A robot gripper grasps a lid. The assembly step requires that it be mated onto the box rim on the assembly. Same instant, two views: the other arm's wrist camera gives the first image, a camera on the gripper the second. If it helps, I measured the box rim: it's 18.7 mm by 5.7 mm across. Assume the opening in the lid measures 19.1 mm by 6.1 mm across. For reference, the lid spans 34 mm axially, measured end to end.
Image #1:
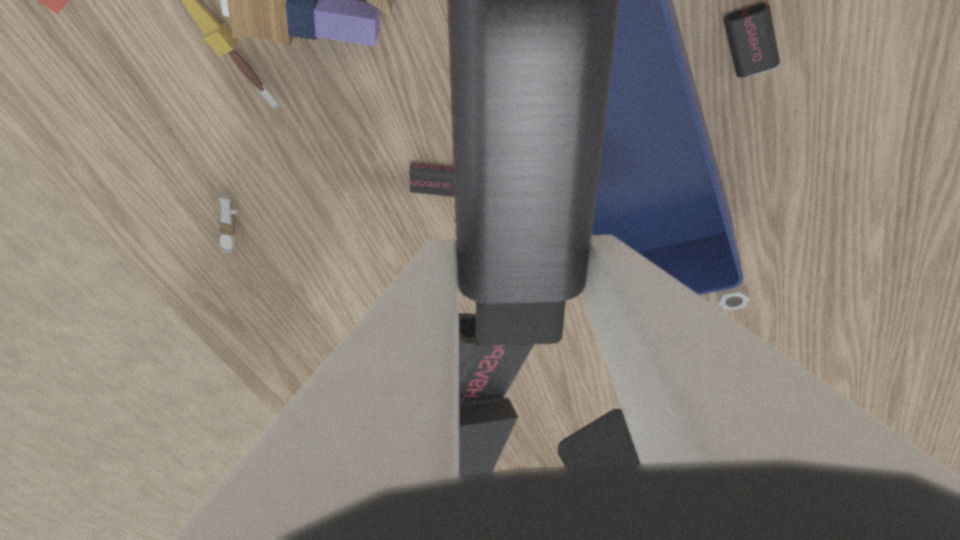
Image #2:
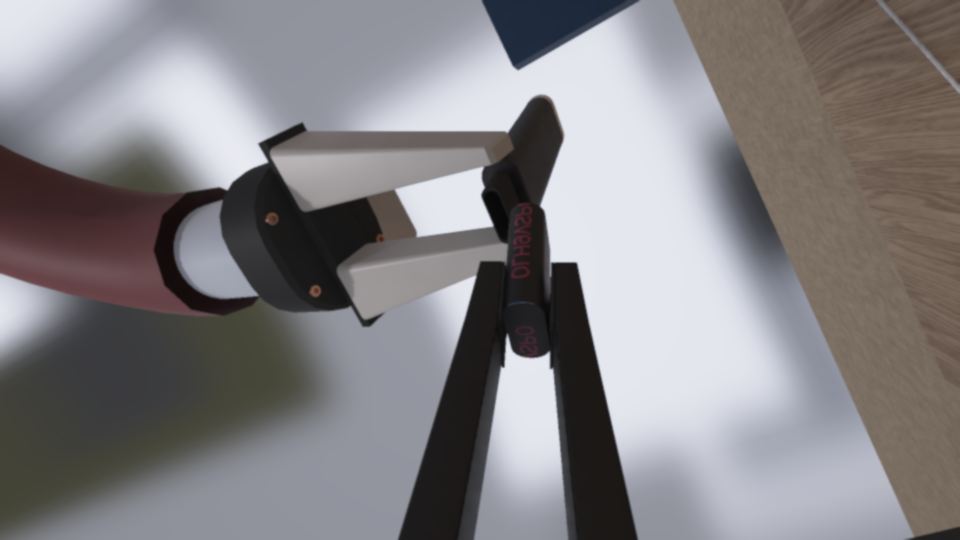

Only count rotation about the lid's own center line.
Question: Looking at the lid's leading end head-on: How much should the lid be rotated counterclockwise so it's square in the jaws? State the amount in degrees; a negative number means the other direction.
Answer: 7
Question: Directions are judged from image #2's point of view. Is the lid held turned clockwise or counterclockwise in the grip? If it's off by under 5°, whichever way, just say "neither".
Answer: counterclockwise
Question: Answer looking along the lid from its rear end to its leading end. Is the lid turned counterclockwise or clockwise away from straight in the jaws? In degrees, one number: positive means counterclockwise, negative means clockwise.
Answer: 7
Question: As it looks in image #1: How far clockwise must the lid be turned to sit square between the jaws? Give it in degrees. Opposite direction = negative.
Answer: -7
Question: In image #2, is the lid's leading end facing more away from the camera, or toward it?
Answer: away
